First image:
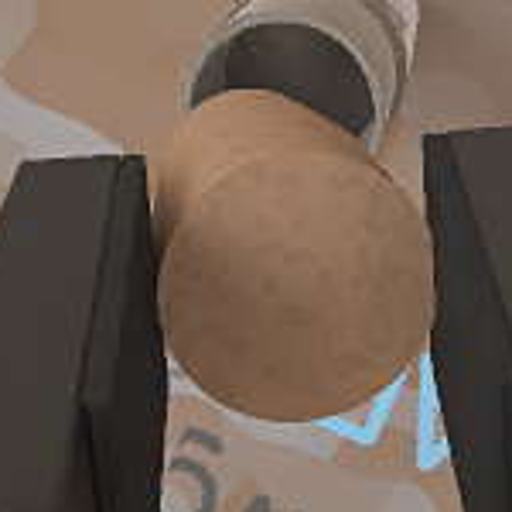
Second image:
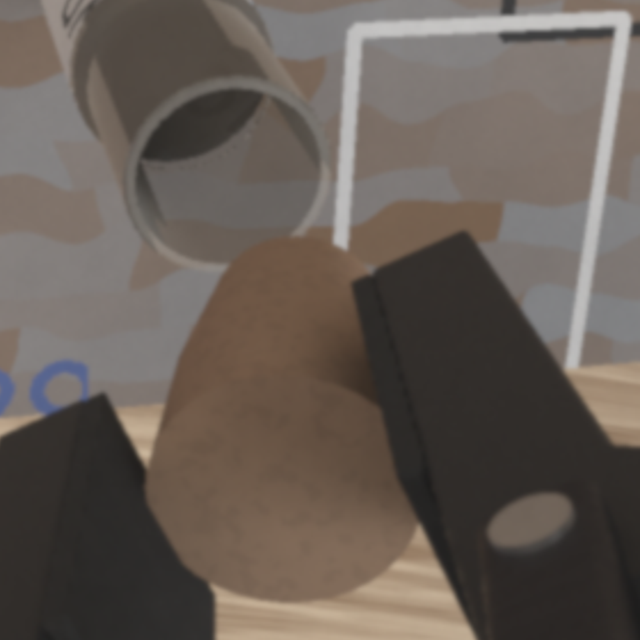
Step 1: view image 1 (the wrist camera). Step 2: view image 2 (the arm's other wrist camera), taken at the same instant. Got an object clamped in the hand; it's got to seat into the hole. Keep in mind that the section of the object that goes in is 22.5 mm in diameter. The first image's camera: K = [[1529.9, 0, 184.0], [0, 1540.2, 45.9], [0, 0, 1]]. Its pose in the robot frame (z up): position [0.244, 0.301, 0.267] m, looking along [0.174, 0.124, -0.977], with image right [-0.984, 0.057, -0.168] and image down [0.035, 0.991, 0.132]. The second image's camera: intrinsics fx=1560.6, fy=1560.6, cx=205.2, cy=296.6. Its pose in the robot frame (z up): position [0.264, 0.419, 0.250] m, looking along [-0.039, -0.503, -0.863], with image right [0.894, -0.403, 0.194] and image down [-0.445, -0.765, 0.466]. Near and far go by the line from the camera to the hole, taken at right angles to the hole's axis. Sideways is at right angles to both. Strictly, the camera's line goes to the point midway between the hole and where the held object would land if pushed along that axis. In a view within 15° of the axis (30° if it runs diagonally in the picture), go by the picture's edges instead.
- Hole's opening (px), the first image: (281, 114)
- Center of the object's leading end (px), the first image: (247, 171)
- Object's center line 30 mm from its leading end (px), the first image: (295, 281)
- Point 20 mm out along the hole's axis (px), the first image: (262, 145)
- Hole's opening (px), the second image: (229, 178)
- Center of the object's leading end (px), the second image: (297, 312)
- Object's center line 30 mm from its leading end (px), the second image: (284, 480)
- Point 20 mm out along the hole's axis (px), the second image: (266, 250)
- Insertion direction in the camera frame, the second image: [-0.19, -0.47, 0.86]
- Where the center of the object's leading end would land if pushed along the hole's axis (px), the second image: (228, 179)
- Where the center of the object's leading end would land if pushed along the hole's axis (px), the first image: (282, 113)

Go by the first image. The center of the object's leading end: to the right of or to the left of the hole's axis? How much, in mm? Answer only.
Right, 0.1 mm

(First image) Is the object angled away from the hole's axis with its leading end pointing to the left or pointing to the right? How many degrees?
Left, 15 deg

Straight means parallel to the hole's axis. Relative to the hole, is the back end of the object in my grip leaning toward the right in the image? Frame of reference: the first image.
Yes

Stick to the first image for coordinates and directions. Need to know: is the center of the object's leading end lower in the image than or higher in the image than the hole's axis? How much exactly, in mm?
Higher, 0.1 mm

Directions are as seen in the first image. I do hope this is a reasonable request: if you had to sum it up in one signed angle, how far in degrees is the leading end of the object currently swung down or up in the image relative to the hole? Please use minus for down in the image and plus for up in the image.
+6°

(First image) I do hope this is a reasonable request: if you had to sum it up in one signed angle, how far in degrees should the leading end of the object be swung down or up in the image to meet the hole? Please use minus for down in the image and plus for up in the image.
-6°

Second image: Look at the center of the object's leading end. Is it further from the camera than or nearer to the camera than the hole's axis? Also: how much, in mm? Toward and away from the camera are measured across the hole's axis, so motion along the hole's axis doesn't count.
Further, 0.1 mm
